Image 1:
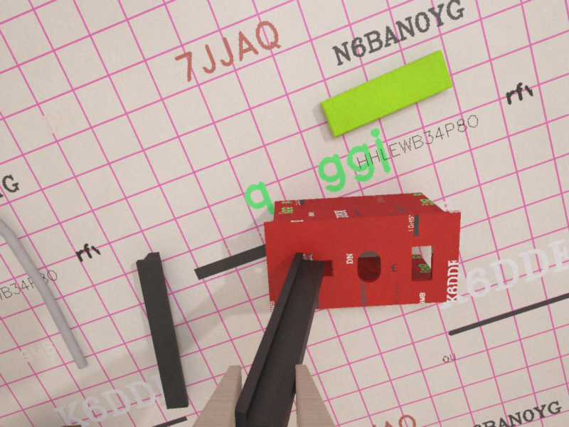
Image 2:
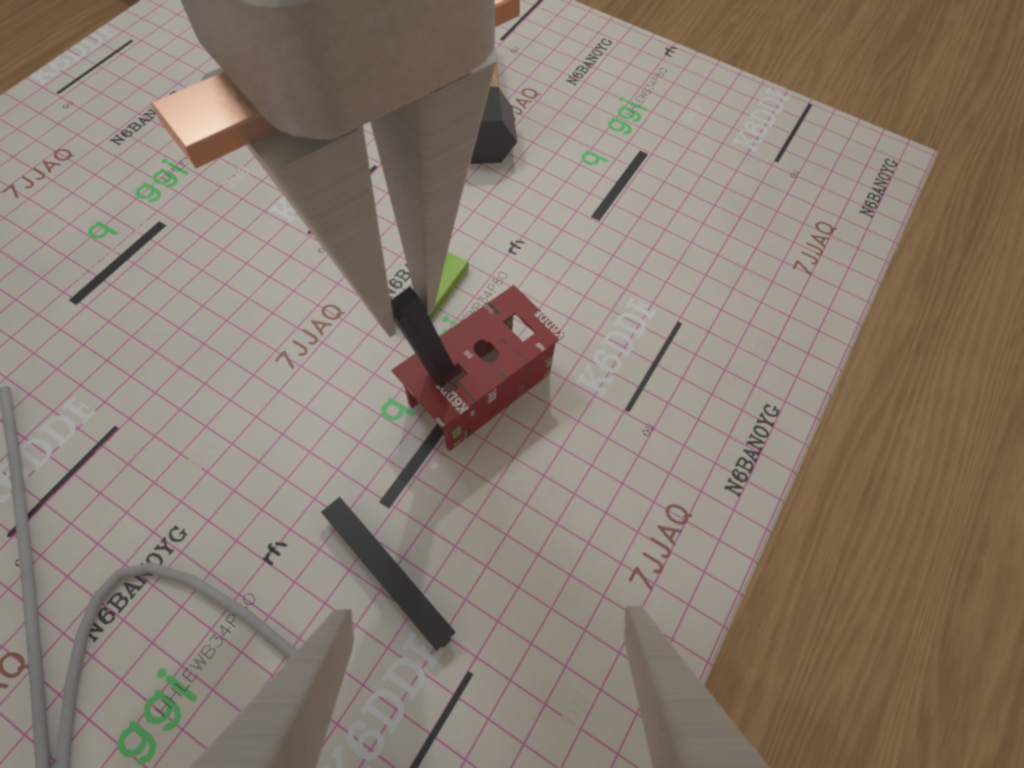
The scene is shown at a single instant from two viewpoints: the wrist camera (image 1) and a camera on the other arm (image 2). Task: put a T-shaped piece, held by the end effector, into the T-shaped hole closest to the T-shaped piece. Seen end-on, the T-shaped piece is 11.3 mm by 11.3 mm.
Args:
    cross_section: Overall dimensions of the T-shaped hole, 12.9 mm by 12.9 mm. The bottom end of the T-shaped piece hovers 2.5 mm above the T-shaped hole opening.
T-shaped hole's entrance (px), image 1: [316, 269]
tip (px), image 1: [310, 265]
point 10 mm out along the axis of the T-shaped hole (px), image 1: [317, 280]
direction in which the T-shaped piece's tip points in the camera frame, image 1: [0.19, -0.34, 0.92]
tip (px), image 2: [443, 372]
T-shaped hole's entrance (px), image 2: [451, 376]
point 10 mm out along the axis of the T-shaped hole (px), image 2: [450, 366]
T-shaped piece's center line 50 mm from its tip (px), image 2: [421, 335]
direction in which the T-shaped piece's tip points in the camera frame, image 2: [0.07, 0.29, 0.95]
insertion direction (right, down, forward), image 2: [-0.03, 0.46, 0.89]
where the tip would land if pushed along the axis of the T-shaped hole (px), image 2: [443, 374]
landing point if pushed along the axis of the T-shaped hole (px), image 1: [309, 263]
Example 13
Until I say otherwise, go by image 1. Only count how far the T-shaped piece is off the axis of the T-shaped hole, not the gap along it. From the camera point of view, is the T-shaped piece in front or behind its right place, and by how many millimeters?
In front, 3.3 mm
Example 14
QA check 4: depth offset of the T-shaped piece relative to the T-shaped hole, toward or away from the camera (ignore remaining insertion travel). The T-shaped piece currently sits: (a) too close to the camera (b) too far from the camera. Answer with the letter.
a
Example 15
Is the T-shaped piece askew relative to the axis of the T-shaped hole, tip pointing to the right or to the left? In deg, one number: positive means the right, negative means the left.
11.8
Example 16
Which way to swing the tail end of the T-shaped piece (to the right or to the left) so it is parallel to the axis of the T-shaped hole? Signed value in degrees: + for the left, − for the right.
-11.8
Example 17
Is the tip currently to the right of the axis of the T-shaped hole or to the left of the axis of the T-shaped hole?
left
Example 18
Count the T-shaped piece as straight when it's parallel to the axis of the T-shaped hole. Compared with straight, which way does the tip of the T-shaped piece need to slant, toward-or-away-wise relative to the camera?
Away from the camera
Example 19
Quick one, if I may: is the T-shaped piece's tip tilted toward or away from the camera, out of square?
Toward
